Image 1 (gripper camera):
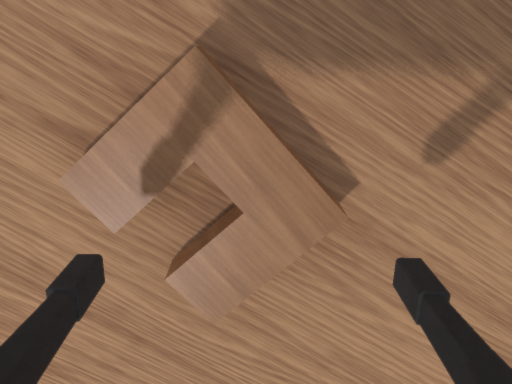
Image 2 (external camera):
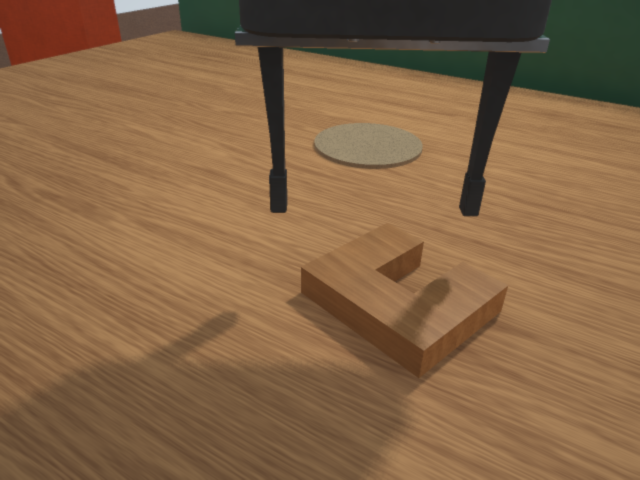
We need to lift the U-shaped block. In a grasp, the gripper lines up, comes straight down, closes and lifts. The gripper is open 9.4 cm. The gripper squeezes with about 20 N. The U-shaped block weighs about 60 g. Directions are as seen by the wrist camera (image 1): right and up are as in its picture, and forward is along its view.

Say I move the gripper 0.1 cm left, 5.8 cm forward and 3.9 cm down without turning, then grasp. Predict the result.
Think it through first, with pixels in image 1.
Open fingertips: (147, 330) and (351, 332)
Their height above the table: 1.1 cm
Way in: clear.
Between the pads: nothing. They close 0.5 cm to the side of it.
Answer: The fingers miss it, and close on air.
